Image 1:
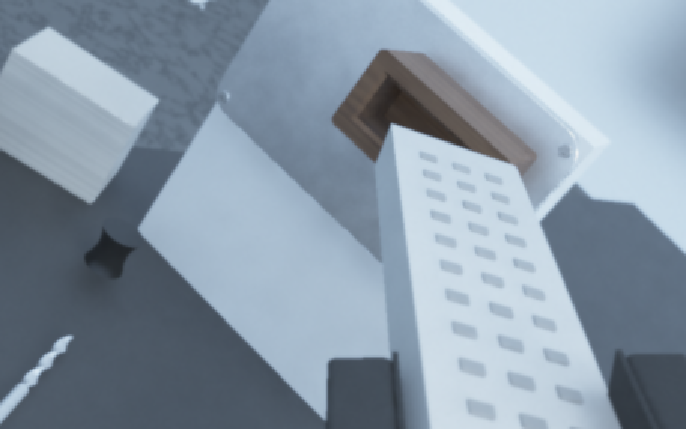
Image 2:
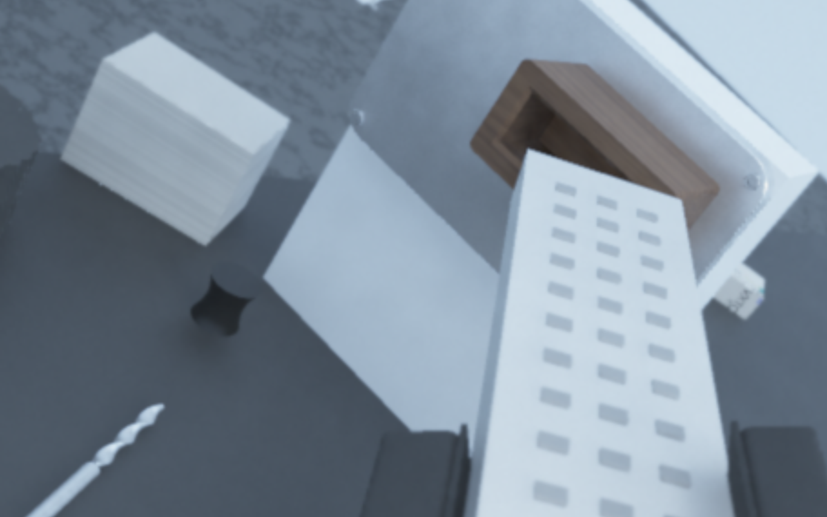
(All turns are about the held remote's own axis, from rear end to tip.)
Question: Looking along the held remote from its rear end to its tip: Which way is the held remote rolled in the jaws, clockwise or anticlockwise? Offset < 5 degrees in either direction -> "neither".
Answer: Clockwise
